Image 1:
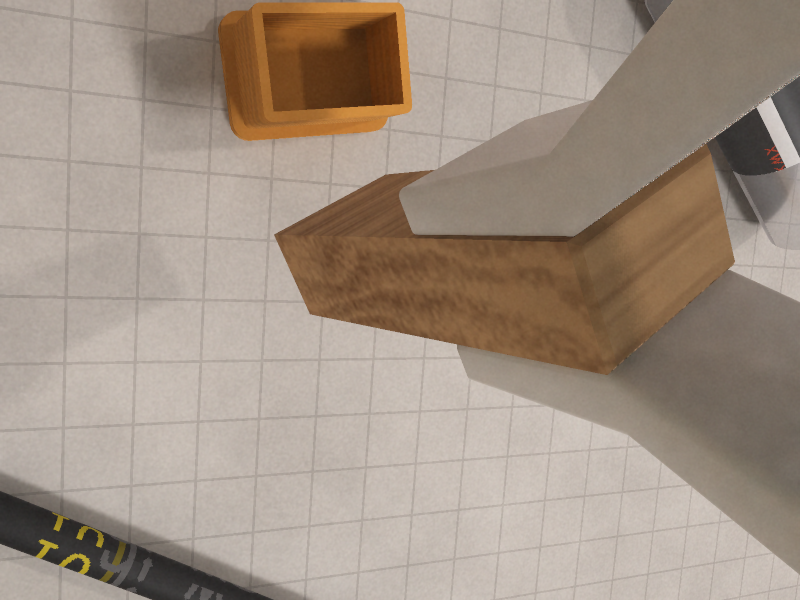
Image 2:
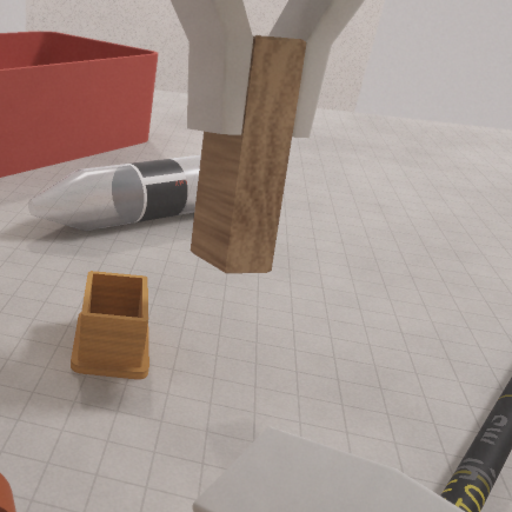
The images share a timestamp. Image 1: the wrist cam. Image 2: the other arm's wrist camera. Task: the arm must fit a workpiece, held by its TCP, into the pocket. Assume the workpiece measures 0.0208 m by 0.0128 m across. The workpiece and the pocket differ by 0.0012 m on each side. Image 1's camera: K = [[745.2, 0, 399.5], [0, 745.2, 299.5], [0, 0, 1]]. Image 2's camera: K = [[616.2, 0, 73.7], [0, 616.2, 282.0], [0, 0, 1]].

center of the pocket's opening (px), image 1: (336,60)
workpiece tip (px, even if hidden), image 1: (346,242)
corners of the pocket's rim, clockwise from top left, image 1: (262,13), (396,12), (403,104), (273,111)
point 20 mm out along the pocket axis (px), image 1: (381,39)
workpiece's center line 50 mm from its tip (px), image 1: (619,253)
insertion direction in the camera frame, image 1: [-0.40, -0.14, 0.91]
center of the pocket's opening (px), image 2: (116,294)
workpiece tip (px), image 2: (228,262)
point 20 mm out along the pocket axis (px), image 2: (122,231)
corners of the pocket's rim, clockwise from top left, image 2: (93,273), (142,278), (142,317), (87,312)
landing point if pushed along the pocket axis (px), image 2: (217,317)
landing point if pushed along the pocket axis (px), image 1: (312,235)

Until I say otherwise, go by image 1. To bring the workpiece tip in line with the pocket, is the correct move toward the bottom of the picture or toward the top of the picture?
up

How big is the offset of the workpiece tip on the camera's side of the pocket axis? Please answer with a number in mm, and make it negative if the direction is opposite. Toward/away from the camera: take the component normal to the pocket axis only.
9.2

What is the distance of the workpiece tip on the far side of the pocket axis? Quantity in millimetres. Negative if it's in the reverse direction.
-9.2

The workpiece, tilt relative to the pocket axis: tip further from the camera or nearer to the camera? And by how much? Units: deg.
nearer, 12°

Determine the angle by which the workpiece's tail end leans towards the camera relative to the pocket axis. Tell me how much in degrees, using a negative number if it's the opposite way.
-12

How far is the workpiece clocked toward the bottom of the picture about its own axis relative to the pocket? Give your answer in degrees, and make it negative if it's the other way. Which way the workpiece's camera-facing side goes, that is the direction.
19

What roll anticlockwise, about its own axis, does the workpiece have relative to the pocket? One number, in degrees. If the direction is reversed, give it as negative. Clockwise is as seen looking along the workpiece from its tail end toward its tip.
19
